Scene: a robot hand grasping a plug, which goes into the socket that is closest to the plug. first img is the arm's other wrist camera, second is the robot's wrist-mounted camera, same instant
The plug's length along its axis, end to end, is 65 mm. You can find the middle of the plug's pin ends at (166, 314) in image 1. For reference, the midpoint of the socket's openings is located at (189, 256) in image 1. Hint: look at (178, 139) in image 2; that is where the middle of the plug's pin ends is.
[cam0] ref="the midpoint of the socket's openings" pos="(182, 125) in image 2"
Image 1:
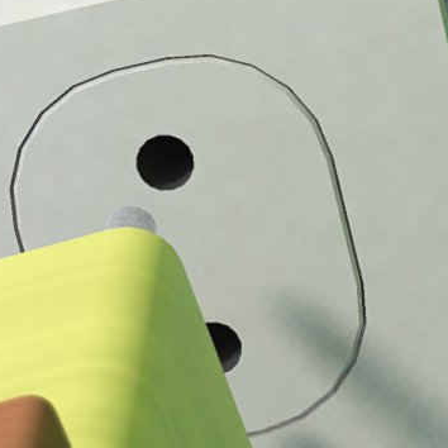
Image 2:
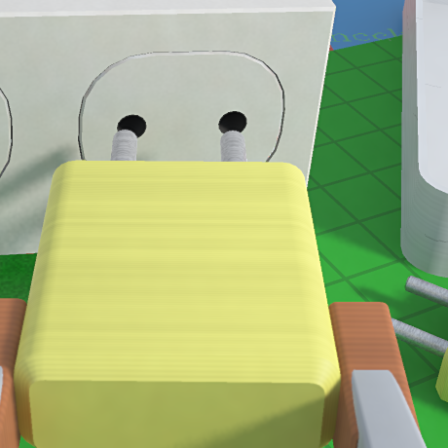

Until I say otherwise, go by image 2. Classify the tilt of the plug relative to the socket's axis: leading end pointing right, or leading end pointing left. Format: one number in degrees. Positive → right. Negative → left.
9

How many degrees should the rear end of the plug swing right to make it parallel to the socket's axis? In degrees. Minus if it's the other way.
9

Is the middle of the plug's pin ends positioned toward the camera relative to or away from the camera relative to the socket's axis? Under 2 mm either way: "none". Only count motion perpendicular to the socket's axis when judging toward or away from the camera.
Toward

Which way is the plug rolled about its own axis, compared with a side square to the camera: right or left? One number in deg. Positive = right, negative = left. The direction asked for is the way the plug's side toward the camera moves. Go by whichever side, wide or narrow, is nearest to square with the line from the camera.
0

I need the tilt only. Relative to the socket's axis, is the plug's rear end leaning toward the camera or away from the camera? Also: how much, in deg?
Toward, 4°

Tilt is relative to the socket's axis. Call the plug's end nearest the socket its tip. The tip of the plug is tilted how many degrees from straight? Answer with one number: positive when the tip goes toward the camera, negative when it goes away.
-4°

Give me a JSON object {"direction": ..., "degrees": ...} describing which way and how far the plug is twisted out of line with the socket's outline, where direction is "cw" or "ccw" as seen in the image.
{"direction": "ccw", "degrees": 3}

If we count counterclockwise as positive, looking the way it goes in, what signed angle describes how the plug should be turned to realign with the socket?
-3°
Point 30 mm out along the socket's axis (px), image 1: (148, 411)
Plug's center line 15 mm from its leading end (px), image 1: (149, 424)
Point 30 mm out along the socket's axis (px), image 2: (215, 225)
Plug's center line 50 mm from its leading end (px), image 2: (177, 335)
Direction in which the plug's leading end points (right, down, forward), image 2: [0.01, -0.50, 0.87]
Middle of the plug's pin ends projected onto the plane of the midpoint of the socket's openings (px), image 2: (171, 117)
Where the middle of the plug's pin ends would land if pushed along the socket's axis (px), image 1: (175, 282)
